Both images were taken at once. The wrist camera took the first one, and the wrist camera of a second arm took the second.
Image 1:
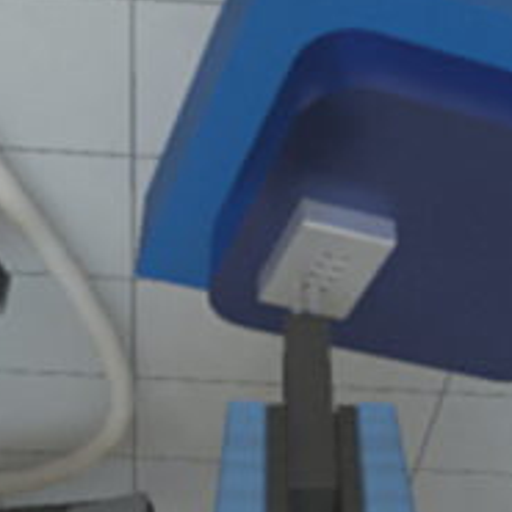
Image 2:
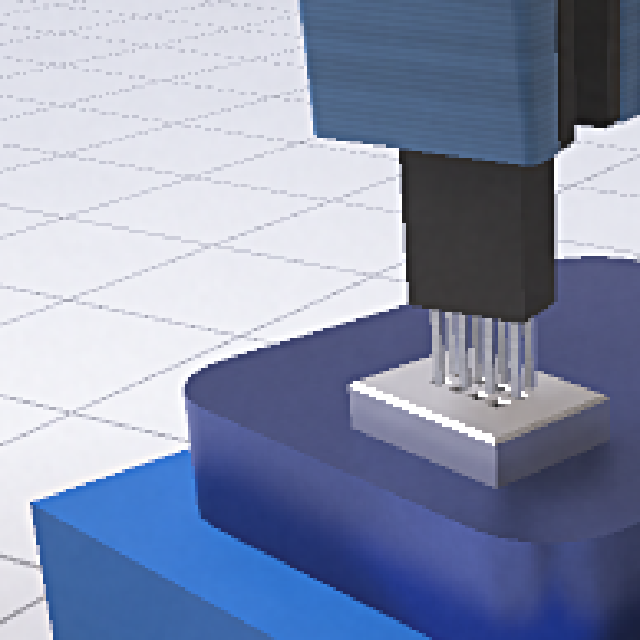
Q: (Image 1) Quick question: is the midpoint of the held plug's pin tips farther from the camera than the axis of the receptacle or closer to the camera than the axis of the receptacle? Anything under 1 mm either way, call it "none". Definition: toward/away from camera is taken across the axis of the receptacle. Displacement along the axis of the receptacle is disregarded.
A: farther
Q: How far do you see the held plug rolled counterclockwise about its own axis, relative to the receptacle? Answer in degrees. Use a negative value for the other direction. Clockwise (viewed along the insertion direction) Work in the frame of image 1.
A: 19
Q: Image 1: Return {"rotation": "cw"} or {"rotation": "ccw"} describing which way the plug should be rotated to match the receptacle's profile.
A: {"rotation": "cw"}
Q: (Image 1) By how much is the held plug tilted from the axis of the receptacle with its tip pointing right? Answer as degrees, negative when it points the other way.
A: 0
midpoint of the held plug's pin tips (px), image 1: (303, 294)
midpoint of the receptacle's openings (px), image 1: (325, 274)
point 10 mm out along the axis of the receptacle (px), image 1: (328, 330)
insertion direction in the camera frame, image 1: [0.00, -0.65, 0.76]
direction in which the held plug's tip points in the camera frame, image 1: [0.00, -0.65, 0.76]
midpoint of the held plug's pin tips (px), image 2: (485, 384)
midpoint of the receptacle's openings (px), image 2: (478, 388)
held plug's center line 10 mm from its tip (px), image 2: (481, 277)
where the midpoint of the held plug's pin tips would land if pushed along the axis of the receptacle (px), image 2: (486, 404)
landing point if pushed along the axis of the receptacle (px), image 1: (303, 284)
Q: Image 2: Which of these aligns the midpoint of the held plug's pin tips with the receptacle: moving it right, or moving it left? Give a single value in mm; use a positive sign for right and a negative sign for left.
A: -0.6
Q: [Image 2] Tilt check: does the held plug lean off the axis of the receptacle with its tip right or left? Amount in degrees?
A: 0°
